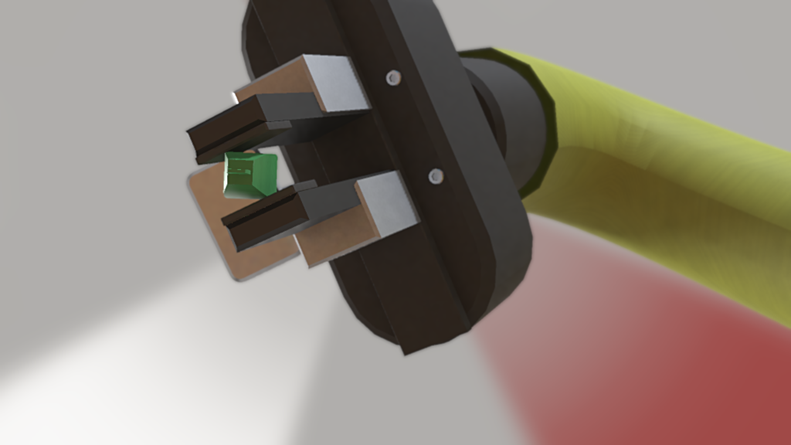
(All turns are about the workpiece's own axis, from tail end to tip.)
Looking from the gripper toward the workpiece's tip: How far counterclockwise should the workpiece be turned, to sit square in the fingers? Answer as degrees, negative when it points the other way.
-26
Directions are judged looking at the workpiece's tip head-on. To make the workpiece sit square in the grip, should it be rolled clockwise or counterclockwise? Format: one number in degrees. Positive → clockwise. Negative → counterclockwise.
-26
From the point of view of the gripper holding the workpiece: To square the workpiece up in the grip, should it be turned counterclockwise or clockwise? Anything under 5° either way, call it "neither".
clockwise
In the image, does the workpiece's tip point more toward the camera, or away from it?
toward
